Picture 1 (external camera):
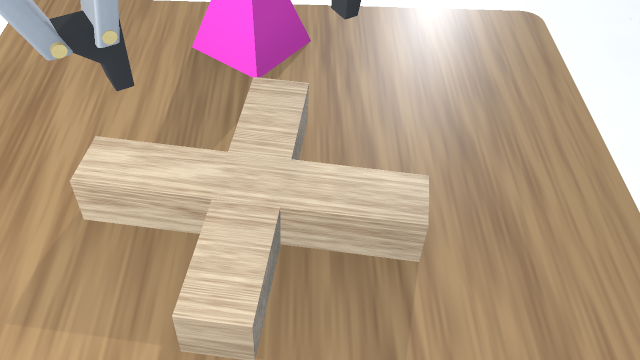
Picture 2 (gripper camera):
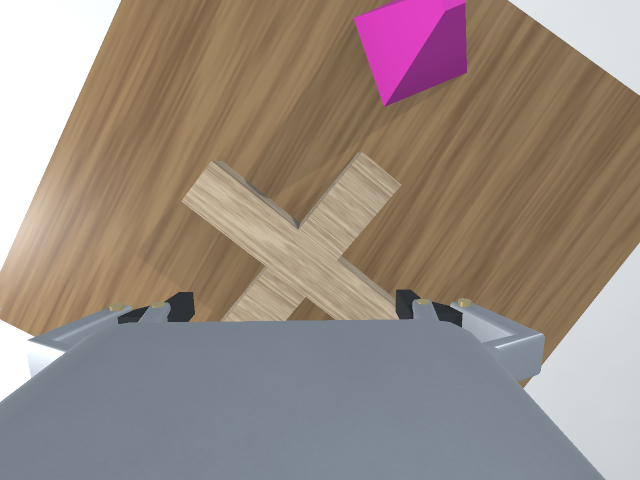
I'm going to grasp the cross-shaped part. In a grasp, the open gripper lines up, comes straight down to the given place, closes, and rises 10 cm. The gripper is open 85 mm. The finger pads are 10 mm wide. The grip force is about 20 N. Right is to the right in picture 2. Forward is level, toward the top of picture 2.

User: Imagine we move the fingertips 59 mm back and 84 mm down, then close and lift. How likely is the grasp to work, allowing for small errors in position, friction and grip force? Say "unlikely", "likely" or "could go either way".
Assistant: unlikely
